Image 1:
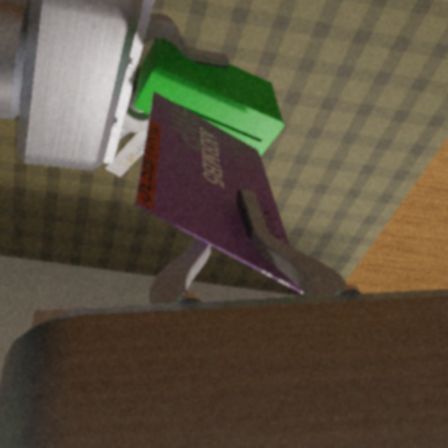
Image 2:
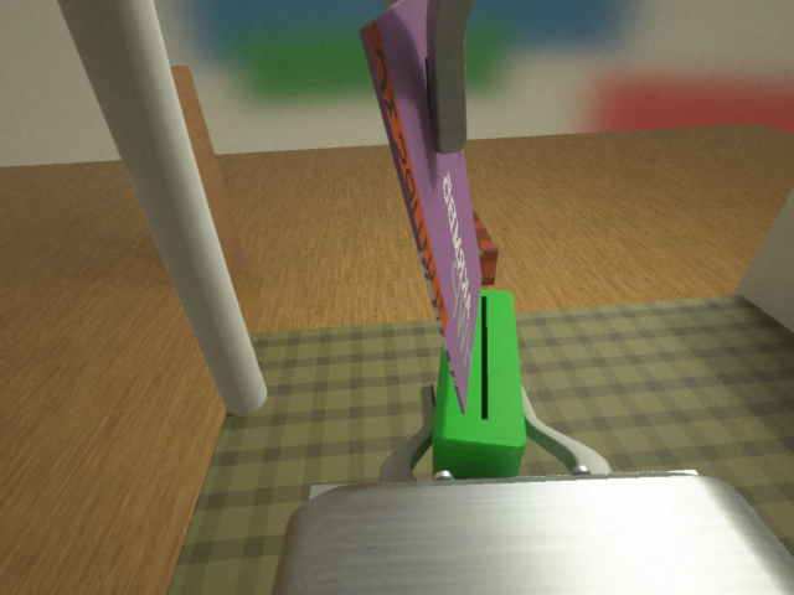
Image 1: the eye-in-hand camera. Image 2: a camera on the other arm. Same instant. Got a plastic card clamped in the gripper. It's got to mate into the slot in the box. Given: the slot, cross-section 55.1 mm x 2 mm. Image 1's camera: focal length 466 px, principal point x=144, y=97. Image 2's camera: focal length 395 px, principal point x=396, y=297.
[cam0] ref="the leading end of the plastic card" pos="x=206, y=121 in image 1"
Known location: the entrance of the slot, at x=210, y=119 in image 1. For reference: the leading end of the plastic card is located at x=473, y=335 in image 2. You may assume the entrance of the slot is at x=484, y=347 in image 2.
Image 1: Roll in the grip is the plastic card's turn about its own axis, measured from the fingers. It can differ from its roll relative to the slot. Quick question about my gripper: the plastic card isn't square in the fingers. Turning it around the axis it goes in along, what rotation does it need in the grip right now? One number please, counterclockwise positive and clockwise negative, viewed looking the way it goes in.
31°

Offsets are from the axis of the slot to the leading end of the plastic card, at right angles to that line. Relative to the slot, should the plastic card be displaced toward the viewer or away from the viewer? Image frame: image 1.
Away from the viewer

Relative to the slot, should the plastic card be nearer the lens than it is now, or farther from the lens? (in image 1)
Farther

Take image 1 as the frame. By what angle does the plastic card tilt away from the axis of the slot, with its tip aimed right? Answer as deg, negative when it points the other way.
-1

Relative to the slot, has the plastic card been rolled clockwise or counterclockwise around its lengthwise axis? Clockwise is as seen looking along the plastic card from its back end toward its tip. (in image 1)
clockwise

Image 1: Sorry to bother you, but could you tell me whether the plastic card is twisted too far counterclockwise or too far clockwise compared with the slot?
Clockwise

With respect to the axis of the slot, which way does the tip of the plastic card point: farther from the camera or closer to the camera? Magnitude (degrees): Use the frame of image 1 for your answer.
farther, 12°

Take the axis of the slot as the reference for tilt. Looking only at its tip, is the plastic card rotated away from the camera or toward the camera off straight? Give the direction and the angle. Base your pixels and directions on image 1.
Away from the camera, 12°

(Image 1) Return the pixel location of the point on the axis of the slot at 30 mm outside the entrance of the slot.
x=213, y=161

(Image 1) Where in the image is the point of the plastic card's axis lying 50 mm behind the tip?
x=213, y=180

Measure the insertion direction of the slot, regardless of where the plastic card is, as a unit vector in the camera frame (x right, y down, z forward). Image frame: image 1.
[0.07, -0.54, 0.84]

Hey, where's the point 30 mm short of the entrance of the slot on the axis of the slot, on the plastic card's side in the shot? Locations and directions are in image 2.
x=493, y=273

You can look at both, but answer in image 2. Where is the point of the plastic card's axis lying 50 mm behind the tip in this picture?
x=445, y=188

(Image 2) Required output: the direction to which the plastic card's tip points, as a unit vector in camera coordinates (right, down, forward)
[0.25, 0.73, 0.64]

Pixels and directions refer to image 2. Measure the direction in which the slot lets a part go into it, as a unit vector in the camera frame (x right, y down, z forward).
[0.05, 0.78, 0.62]

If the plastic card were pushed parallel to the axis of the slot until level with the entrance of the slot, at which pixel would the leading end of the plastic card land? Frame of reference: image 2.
x=471, y=357

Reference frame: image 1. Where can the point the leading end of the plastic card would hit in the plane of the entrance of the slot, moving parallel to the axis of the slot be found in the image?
x=205, y=109
